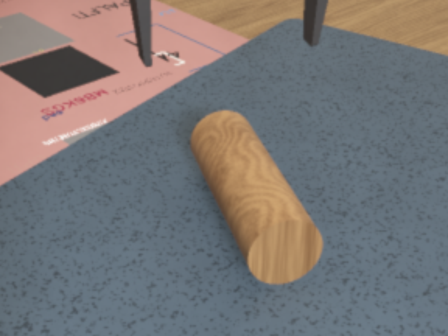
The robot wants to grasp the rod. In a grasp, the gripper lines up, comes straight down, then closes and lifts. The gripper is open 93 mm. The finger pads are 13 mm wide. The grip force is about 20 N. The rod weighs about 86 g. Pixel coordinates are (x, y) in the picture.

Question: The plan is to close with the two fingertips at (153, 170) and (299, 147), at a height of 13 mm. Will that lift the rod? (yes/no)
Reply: yes
